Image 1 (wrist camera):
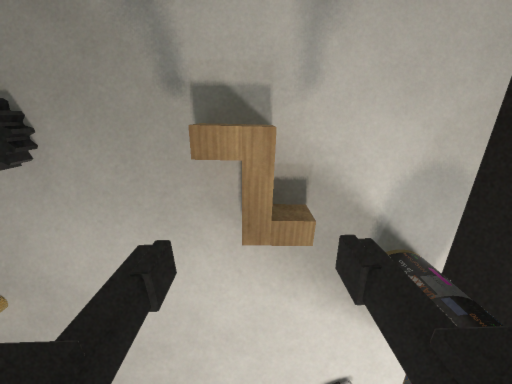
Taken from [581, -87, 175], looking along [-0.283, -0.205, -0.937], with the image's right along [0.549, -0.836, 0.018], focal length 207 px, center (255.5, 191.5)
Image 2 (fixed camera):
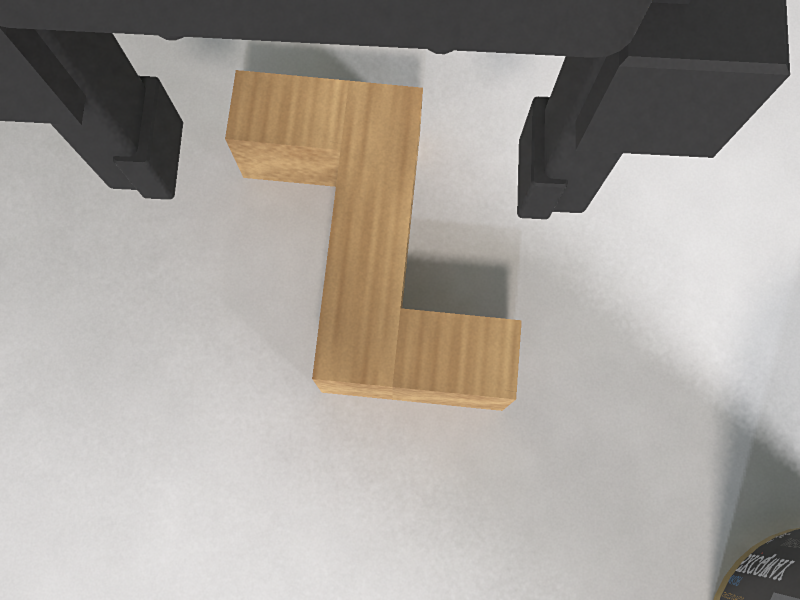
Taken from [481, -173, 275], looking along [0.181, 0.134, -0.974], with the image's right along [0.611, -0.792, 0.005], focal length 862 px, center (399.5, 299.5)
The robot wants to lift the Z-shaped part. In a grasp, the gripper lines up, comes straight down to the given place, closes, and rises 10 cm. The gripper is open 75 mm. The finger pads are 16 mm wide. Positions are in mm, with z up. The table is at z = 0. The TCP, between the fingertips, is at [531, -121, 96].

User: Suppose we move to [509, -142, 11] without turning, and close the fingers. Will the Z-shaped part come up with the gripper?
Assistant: No
